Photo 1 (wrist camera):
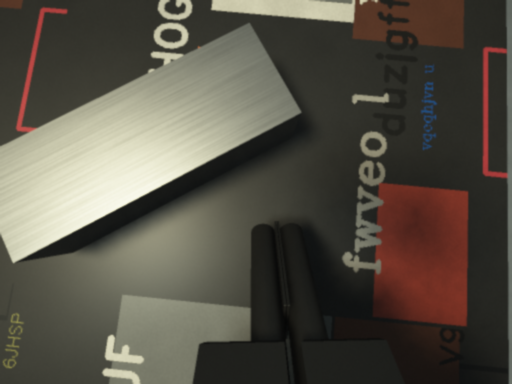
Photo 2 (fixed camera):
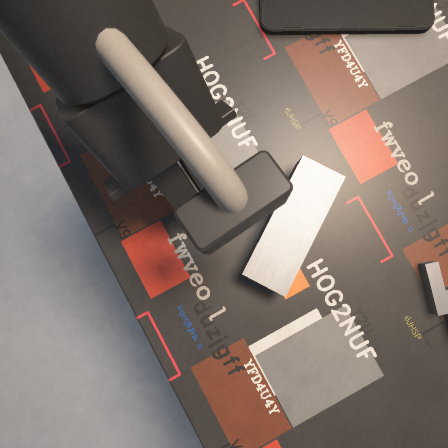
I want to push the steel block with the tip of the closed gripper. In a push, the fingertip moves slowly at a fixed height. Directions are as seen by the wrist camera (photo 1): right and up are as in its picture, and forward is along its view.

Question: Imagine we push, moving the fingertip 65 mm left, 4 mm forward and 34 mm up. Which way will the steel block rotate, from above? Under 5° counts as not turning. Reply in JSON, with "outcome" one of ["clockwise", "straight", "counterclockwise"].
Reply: {"outcome": "clockwise"}

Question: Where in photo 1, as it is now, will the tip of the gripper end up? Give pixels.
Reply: (111, 149)

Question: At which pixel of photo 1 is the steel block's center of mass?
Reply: (153, 148)

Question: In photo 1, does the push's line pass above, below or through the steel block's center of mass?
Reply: Below it
